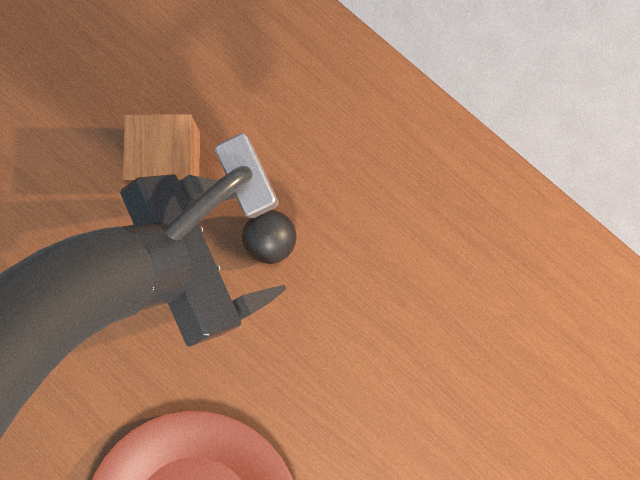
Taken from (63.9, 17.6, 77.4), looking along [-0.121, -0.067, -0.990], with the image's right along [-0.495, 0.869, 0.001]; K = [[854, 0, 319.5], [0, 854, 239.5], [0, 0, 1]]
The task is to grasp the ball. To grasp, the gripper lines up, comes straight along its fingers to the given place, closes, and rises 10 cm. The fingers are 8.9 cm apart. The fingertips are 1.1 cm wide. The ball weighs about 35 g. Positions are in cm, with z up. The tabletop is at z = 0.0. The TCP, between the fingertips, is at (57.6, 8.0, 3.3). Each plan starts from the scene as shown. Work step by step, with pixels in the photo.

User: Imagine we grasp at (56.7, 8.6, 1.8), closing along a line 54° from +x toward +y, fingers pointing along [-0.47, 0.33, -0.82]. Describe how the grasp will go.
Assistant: Open fingertips: (250, 194) and (291, 283)
Their height above the table: 1.8 cm
Way in: clear.
The fingers overlap it by 3.0 cm from their tips.
Width at the pads: 4.7 cm
Once gripped, the pads press on it head-on.
Weight: about 35 g
Center of mass: (269, 236)
The pads can hold that.
Answer: It's held firmly, and lifts cleanly.

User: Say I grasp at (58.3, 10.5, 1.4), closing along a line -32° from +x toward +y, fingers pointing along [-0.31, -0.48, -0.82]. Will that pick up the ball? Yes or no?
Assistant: Open fingertips: (236, 288) and (325, 241)
Their height above the table: 1.4 cm
Way in: clear.
The fingers overlap it by 0.4 cm from their tips.
They only catch its edge, so the first finger pushes it aside.
Answer: No
